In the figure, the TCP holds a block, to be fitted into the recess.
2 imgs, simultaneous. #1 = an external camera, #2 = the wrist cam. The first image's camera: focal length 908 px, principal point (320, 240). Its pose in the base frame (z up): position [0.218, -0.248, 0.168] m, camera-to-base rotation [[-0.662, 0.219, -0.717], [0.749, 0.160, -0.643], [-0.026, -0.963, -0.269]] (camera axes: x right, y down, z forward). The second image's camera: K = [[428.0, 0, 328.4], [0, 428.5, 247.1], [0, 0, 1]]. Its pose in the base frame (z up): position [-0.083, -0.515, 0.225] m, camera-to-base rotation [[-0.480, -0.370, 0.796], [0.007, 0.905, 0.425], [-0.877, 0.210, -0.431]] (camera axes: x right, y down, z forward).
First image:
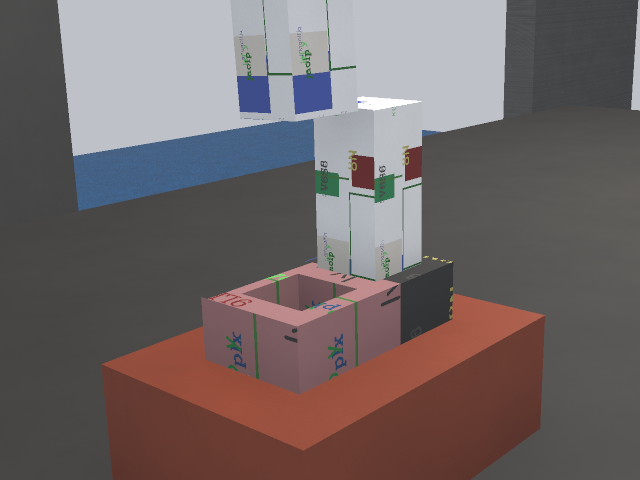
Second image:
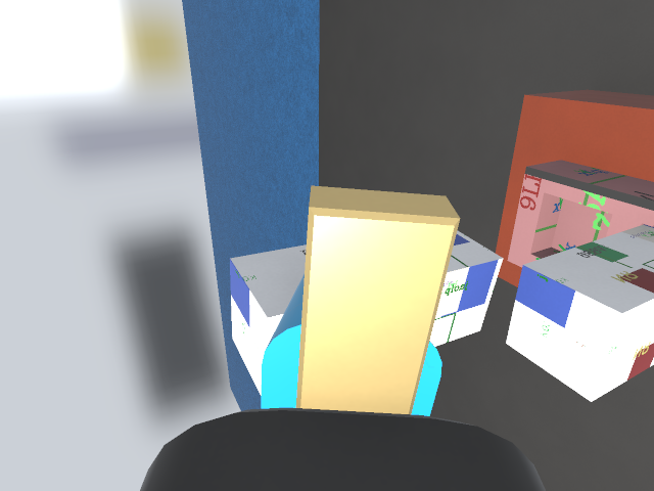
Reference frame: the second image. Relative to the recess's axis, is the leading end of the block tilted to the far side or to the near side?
Far side

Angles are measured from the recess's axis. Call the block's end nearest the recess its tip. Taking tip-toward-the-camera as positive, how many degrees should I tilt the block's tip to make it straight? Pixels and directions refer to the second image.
2 degrees

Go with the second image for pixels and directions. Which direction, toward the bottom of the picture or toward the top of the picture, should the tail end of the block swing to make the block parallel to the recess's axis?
Down

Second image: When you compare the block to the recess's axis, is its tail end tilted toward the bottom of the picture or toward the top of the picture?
Up

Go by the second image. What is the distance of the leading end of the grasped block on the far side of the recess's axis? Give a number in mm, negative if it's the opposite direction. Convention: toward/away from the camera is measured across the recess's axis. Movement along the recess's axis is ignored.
-2.1

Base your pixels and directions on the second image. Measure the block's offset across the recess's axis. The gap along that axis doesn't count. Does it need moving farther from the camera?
Yes.

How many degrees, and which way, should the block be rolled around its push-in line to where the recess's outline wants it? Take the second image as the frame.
5° counterclockwise.
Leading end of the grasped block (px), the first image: (299, 115)
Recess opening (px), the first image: (299, 291)
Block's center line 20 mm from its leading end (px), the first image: (294, 51)
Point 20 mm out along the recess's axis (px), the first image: (297, 234)
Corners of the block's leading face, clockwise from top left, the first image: (240, 118), (302, 109), (358, 111), (295, 121)
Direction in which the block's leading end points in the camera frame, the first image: [0.06, 0.97, 0.24]
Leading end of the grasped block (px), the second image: (460, 274)
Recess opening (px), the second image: (567, 235)
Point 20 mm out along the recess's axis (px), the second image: (533, 246)
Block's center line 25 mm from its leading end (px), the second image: (399, 290)
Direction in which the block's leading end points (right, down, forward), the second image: [0.88, -0.16, 0.45]
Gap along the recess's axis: 59.0 mm
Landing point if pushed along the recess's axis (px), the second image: (573, 238)
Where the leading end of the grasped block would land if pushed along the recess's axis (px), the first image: (304, 289)
